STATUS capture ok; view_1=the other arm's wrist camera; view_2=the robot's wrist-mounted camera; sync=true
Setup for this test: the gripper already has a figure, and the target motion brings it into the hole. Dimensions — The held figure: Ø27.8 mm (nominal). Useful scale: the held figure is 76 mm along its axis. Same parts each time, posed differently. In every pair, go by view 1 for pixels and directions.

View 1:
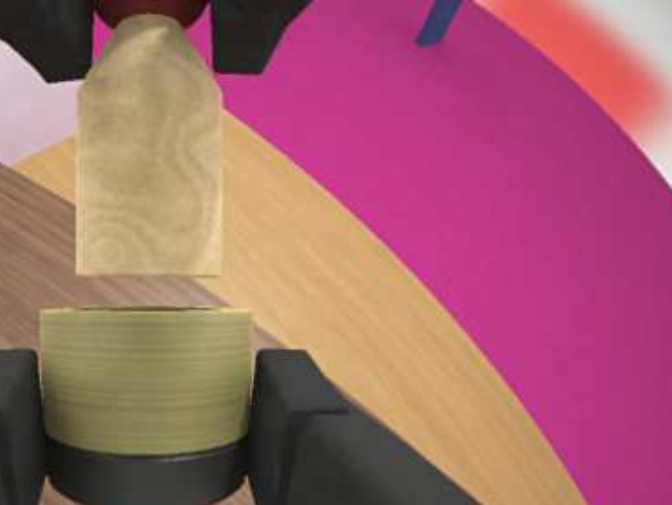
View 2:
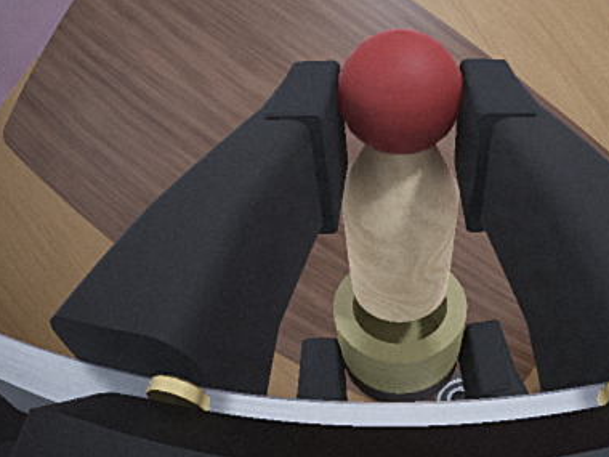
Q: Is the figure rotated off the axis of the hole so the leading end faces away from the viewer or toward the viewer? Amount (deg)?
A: Away, 3°

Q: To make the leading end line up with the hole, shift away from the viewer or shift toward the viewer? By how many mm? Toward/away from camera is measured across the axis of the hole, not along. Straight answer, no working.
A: Toward, 3.3 mm

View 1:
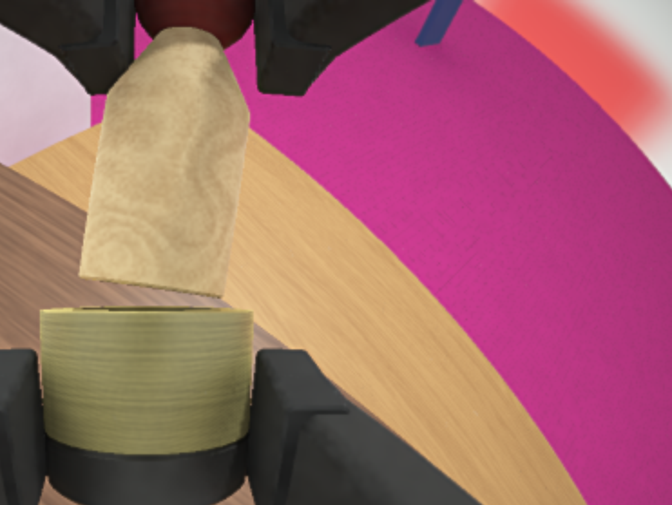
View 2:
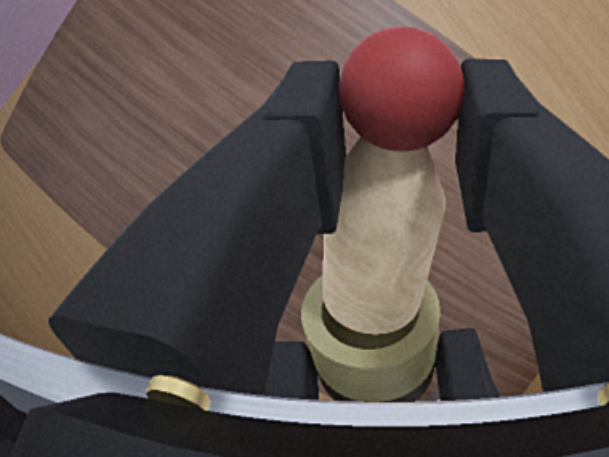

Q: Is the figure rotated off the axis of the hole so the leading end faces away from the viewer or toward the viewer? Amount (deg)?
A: 0°

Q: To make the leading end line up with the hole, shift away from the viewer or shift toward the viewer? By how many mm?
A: Toward, 1.9 mm

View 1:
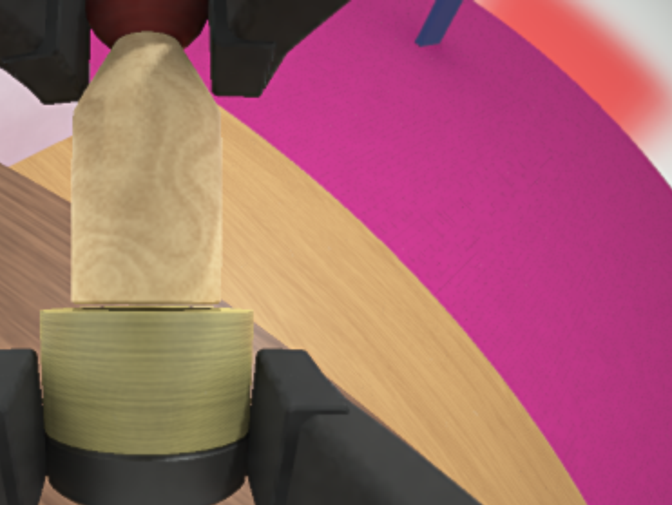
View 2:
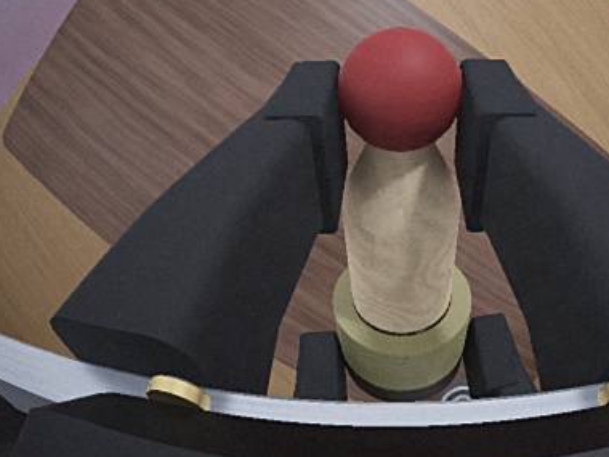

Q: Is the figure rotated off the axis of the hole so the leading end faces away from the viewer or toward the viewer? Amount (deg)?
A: 0°

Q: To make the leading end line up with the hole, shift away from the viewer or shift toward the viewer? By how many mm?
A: 0.0 mm

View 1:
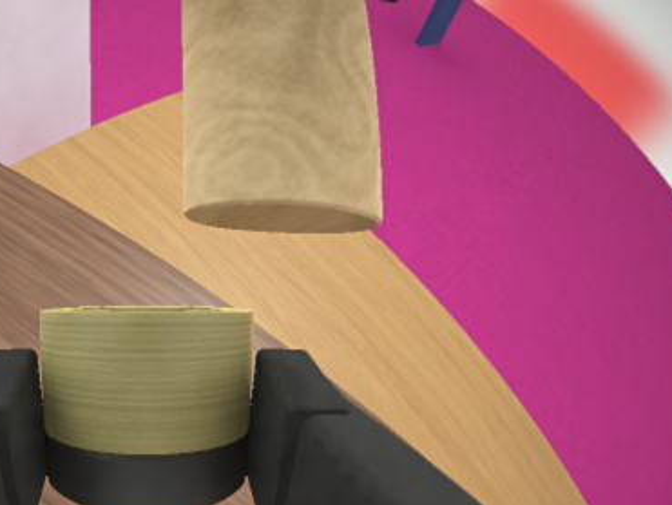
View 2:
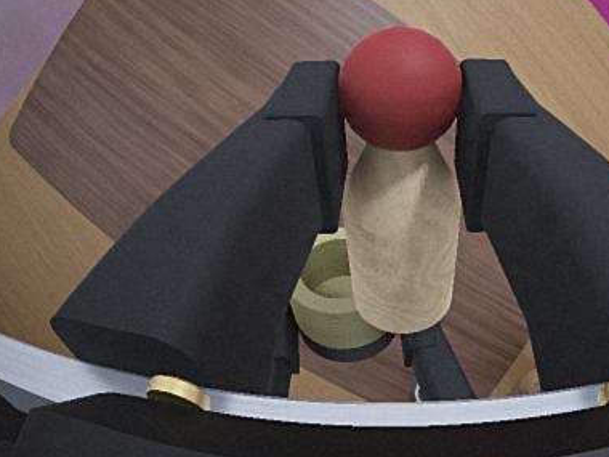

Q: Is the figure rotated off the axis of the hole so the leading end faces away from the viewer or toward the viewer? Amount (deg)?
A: 0°

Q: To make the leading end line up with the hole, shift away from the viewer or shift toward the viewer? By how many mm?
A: Away, 22.8 mm

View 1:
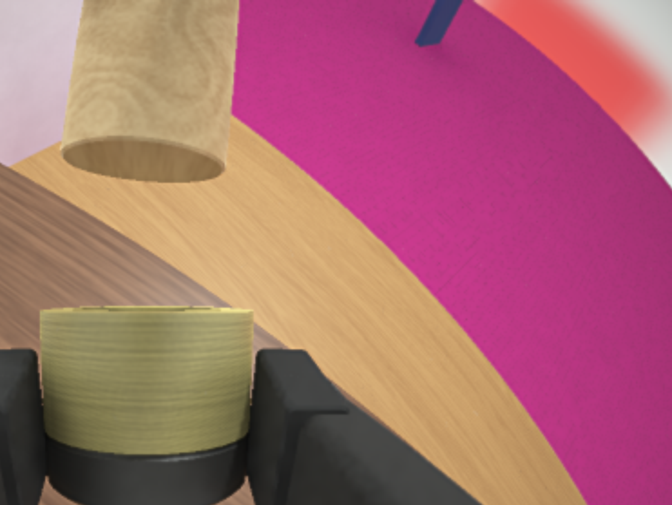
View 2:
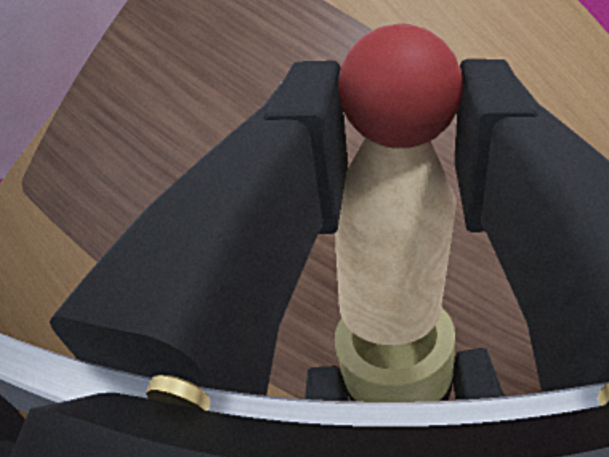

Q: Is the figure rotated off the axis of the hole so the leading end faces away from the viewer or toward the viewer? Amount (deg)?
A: 0°

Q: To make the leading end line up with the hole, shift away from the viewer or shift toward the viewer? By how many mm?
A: Away, 9.5 mm

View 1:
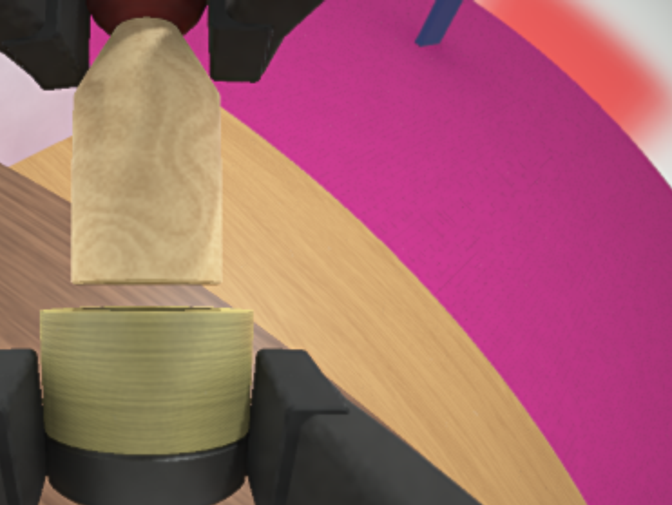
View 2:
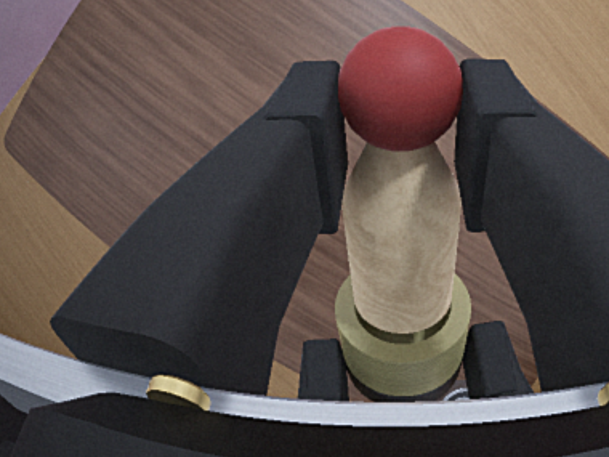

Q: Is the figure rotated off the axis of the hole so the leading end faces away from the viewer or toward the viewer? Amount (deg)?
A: 0°

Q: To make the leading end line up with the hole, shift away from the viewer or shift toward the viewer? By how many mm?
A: 0.0 mm
